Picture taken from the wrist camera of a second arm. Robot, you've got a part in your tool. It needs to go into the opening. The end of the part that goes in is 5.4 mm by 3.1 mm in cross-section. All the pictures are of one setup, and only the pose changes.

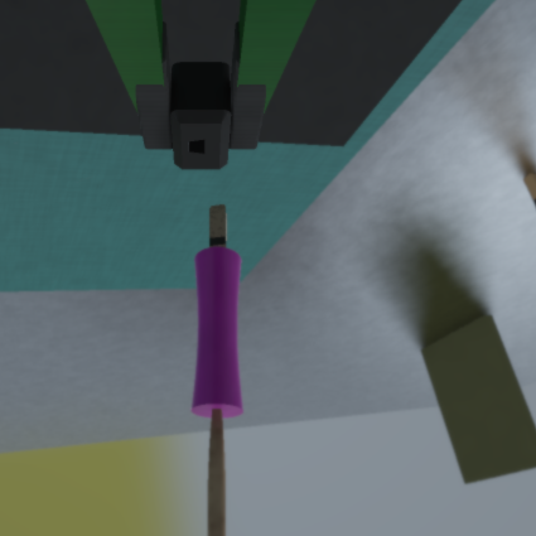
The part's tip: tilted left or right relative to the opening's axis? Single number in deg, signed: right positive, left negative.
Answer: 1

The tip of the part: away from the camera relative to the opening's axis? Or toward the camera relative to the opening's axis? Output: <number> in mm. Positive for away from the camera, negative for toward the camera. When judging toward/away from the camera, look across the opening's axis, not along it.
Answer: -19.4

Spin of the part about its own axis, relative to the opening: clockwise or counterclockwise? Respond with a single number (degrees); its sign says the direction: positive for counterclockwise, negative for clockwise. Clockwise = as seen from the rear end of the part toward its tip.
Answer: 4
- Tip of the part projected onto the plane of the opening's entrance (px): (216, 96)
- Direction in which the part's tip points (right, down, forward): [0.02, -0.90, 0.43]
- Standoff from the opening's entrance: 27.8 mm

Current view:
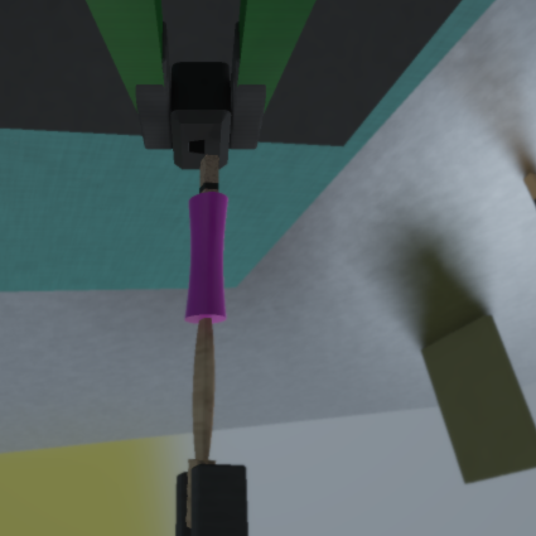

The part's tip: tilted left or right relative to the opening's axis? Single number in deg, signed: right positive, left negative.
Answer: 2

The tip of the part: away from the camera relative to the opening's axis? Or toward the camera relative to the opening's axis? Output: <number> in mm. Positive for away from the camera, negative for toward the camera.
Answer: -0.1

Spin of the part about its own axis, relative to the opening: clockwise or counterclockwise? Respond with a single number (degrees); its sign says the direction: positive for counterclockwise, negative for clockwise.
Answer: -20
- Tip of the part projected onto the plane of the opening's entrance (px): (209, 146)
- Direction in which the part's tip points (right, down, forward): [0.03, -0.96, 0.29]
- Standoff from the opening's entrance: 3.3 mm

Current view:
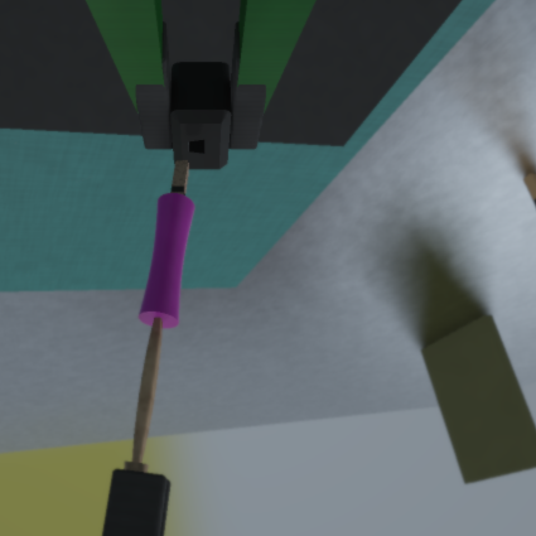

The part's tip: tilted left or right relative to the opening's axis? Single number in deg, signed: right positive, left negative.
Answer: 7

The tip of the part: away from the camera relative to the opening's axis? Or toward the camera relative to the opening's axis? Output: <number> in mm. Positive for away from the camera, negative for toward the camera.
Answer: 0.9

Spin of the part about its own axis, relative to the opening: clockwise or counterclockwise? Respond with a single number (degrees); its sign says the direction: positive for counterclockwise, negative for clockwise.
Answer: 0
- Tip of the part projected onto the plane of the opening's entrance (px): (182, 149)
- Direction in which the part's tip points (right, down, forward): [0.12, -0.91, 0.39]
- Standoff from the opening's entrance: 4.5 mm

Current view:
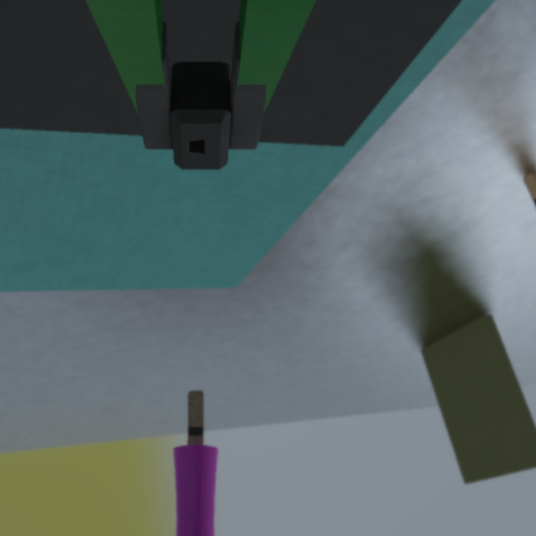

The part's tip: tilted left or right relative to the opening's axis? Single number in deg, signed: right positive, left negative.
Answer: 0

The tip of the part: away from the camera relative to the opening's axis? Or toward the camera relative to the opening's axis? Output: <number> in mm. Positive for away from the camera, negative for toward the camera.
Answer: 0.0

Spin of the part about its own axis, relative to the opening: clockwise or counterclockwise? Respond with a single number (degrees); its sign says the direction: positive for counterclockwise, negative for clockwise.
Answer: 0
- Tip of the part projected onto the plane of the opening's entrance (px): (196, 147)
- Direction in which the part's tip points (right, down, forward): [0.00, -0.90, 0.43]
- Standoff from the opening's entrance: 59.7 mm

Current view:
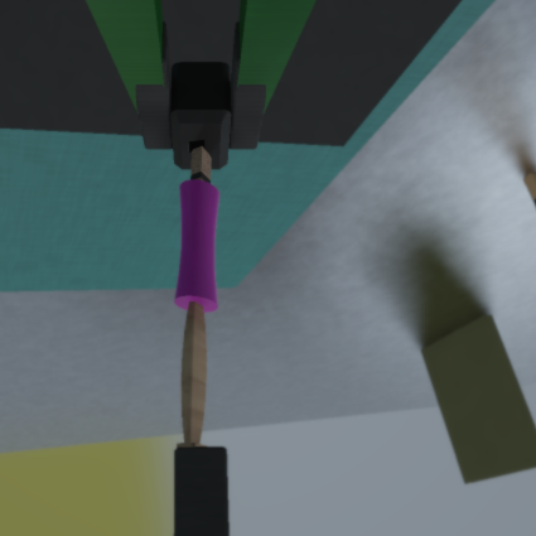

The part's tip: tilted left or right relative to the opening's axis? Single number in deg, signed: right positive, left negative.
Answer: 2

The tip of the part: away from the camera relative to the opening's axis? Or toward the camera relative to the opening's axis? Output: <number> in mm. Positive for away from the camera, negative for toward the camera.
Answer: 1.6

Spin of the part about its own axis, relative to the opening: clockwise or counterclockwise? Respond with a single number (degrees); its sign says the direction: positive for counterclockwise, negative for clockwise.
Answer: 26
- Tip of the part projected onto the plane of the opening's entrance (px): (200, 150)
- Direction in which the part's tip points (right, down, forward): [0.03, -0.92, 0.39]
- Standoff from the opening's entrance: 0.2 mm

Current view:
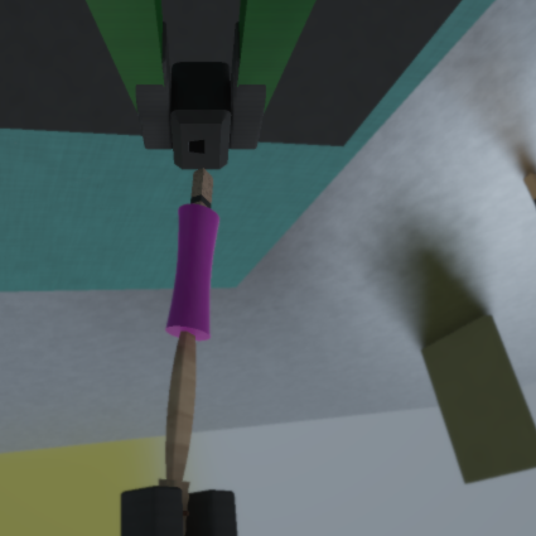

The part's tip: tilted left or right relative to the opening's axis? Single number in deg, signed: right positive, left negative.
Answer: 5

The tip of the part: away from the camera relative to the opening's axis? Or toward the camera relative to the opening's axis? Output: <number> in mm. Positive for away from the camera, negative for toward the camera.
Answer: 0.0

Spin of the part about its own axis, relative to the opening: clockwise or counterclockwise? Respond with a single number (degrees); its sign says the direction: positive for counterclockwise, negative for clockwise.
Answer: 26
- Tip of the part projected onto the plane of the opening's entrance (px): (203, 147)
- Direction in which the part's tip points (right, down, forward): [0.08, -0.92, 0.37]
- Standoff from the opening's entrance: 7.4 mm

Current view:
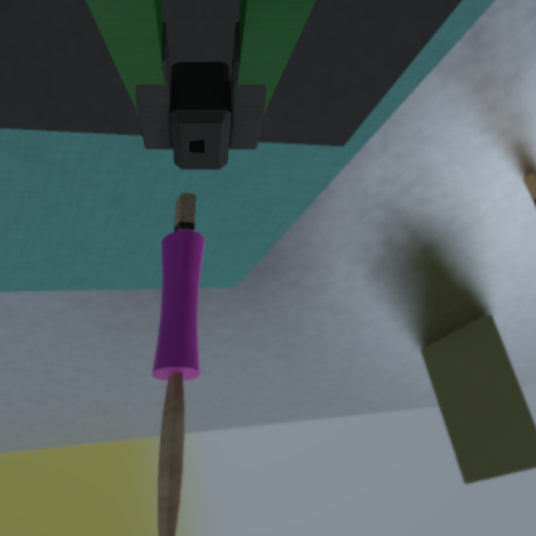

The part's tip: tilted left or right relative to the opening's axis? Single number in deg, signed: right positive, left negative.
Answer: 2

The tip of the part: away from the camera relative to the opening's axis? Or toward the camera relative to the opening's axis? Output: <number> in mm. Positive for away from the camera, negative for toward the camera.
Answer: -8.1

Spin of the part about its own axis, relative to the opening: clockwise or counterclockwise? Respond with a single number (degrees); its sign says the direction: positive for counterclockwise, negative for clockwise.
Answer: -20
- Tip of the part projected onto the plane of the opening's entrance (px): (186, 127)
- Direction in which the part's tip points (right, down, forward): [0.04, -0.90, 0.42]
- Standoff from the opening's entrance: 18.6 mm

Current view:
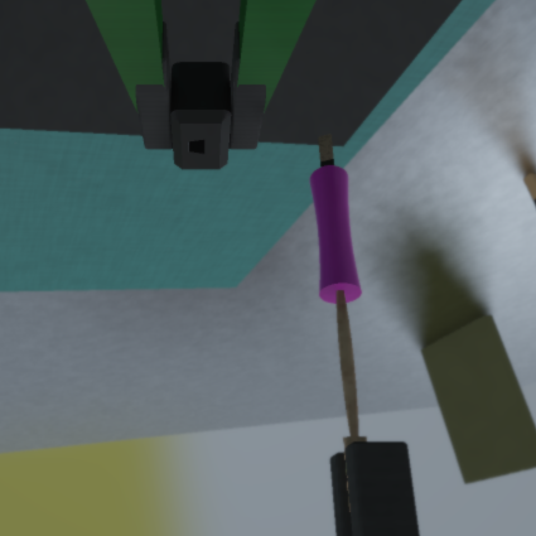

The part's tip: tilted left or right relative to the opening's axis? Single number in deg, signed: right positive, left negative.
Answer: 0

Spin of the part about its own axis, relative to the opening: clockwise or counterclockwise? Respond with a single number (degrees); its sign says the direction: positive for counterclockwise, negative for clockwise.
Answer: 13
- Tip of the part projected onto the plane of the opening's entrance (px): (324, 139)
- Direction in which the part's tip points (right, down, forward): [0.00, -0.90, 0.43]
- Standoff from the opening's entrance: 0.1 mm
